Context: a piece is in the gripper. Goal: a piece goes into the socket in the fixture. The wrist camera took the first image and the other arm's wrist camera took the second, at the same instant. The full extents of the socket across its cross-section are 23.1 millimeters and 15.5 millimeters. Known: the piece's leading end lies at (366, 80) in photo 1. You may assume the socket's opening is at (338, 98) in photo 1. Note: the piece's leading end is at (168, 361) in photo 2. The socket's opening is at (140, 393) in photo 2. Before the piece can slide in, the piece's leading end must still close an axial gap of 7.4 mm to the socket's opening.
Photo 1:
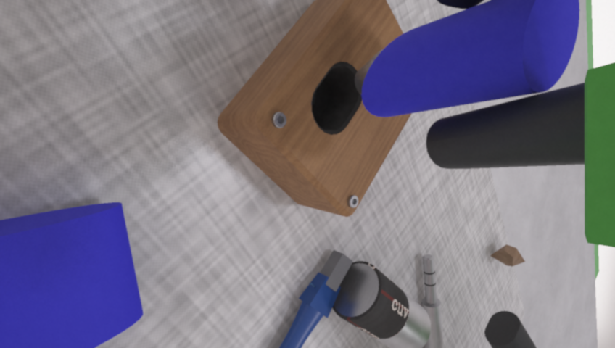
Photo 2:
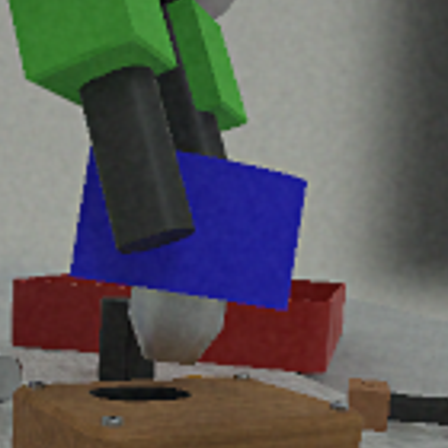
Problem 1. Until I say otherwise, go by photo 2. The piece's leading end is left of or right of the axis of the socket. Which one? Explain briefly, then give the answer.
Tip at (168, 361), socket at (140, 393)
Gap along the axis ≈ 7.4 mm
Pushed straight in, it lands at (167, 392)
Its miss has a component of 26.0 px right
Scale that way ≈ 4.24 px/mm
Offset = 26.0 / 4.24 = 6.1 mm
So: right
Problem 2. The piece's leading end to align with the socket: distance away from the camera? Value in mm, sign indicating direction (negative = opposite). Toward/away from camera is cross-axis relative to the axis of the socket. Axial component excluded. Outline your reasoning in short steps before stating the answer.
Photo 2: tip at (168, 361), socket at (140, 393)
Photo 1: tip at (366, 80), socket at (338, 98)
Let g be the gap along the axis, d the offset away from photo 2's camera, and s the offset to the right in photo 2
s ≈ 6.1 mm
In photo 2 it looks 7.8 mm out along the axis: 0.98 g + 0.19 d = 7.8
In photo 1 it looks -4.2 mm across the axis (down is positive): -0.99 d - 0.17 s = -4.2
Solving: g = 7.3 mm, d = 3.2 mm
So: -3.2
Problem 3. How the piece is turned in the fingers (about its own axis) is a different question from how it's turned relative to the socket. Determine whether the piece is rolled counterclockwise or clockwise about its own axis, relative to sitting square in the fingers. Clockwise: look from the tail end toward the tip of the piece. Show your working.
Across its tip, its midline runs from (143, 358) to (193, 365)
Square in the fingers, that would run from (145, 357) to (192, 366)
So it's rolled about 30° counterclockwise
So: counterclockwise
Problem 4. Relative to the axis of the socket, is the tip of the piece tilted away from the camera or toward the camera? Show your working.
If it were straight, the piece would be seen about 82° from end-on
It's seen about 85° from end-on
Its tail end leans 85 - 82 = 3° away from the camera, so its tip points toward the camera
So: toward
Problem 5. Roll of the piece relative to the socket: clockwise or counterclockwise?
clockwise
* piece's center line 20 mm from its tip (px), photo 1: (427, 64)
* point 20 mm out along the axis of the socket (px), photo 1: (389, 91)
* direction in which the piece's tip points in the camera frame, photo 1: [-0.67, 0.00, 0.74]
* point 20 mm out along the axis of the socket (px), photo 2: (145, 308)
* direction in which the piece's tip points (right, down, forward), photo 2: [-0.16, 0.98, 0.12]
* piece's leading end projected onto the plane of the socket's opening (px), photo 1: (349, 83)
